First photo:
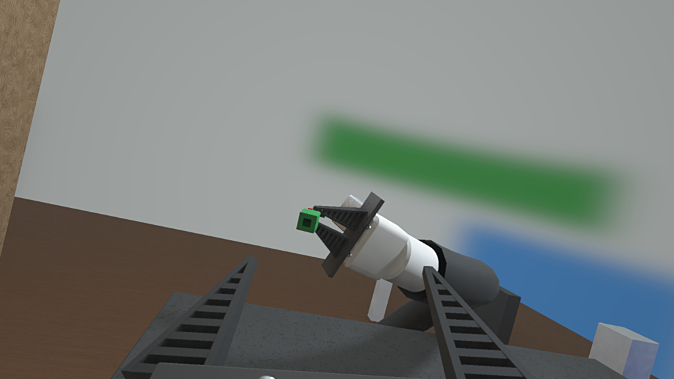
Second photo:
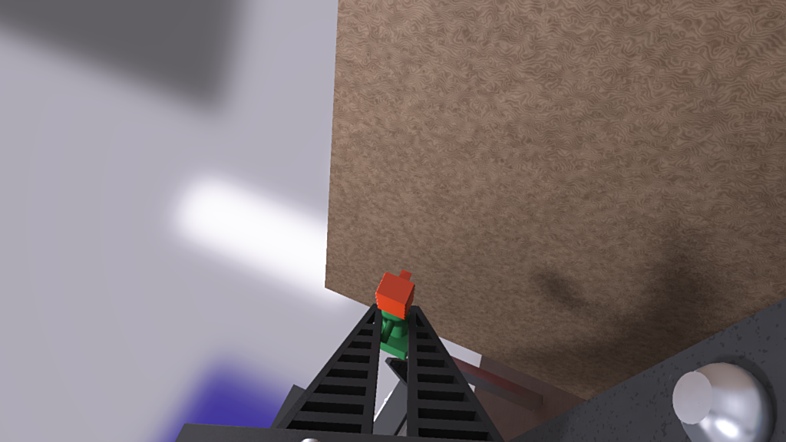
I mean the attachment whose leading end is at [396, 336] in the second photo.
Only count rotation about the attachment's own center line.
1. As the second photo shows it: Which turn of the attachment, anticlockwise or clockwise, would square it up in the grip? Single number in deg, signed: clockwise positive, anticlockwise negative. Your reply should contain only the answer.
-21
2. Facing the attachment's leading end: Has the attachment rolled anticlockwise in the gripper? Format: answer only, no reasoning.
yes
